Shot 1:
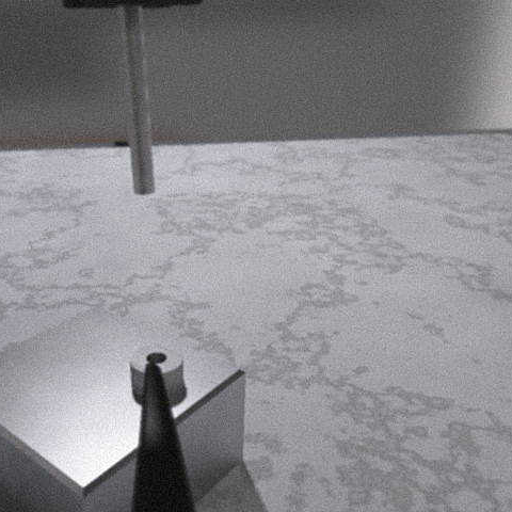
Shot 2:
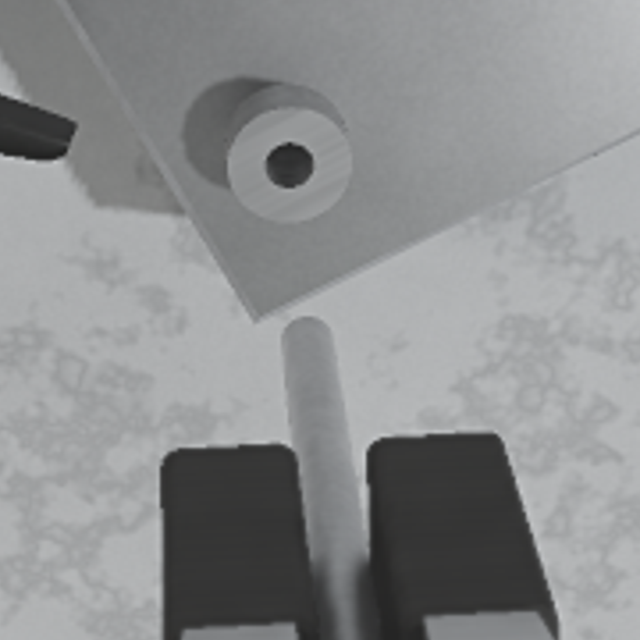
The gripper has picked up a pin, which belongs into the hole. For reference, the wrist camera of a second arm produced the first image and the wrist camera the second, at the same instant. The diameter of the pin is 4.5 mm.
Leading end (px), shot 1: [144, 191]
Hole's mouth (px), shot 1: [156, 358]
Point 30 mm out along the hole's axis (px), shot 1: [151, 240]
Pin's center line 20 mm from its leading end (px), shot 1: [136, 92]
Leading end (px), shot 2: [307, 340]
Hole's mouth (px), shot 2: [289, 165]
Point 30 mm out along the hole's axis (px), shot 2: [310, 294]
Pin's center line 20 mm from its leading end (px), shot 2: [322, 454]
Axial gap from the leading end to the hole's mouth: 41.6 mm
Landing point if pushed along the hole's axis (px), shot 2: [278, 152]
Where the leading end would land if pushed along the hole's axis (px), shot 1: [151, 361]

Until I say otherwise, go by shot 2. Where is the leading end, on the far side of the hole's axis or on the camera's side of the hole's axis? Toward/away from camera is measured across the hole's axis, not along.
Camera's side

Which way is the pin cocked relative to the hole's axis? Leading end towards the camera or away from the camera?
Away

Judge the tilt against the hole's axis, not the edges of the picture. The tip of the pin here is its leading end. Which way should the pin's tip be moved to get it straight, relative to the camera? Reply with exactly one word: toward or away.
toward

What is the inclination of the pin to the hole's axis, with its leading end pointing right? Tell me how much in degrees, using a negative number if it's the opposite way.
0

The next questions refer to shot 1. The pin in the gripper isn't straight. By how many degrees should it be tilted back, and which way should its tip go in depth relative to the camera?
2°, tip toward the camera

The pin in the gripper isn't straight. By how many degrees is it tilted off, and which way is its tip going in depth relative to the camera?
2°, tip away from the camera
